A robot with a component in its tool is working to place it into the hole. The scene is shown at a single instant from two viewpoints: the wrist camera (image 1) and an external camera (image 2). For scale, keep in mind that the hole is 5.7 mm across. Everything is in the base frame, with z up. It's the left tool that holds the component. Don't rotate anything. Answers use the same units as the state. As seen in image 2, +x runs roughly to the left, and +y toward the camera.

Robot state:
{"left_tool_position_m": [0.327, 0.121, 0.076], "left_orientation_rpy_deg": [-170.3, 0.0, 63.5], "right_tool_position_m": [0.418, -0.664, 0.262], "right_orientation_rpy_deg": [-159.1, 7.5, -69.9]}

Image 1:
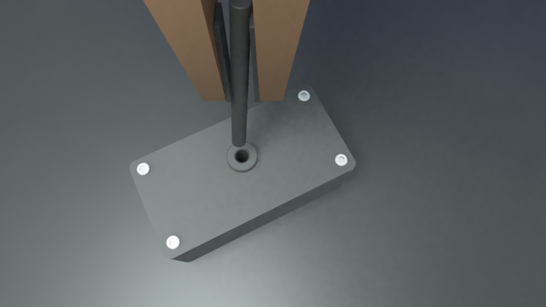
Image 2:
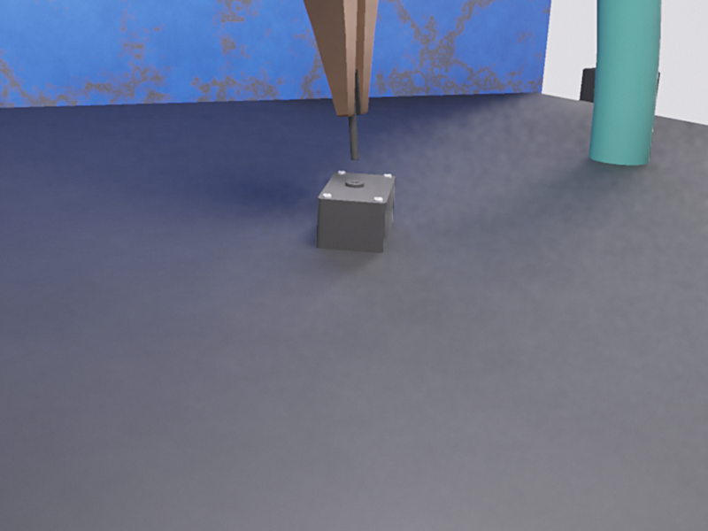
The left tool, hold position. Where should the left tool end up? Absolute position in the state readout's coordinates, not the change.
[0.327, 0.121, 0.076]

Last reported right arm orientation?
[-159.1, 7.5, -69.9]
